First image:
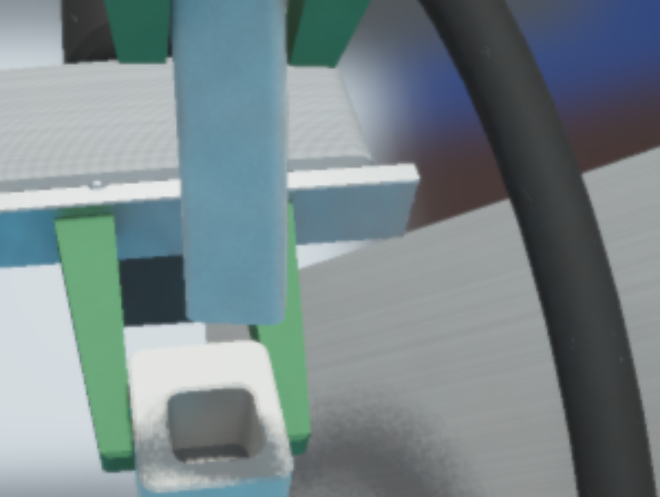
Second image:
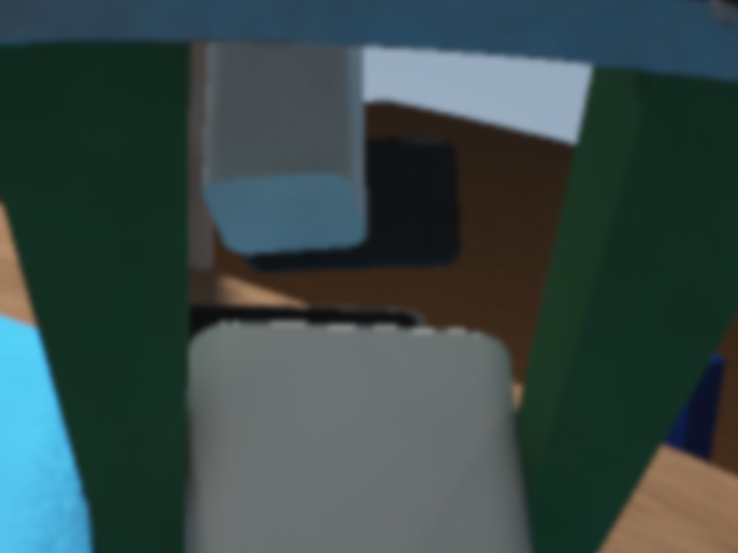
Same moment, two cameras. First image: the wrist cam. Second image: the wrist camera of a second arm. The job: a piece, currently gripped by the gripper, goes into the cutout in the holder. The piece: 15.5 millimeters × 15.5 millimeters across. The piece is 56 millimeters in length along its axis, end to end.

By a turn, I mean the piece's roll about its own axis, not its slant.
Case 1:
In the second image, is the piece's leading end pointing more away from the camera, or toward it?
Toward
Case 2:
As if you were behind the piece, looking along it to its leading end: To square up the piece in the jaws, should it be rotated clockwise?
No
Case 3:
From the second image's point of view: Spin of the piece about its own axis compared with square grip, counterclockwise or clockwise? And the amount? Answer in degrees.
Counterclockwise, 10°
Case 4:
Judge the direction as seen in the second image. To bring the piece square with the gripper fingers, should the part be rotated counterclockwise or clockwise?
Clockwise
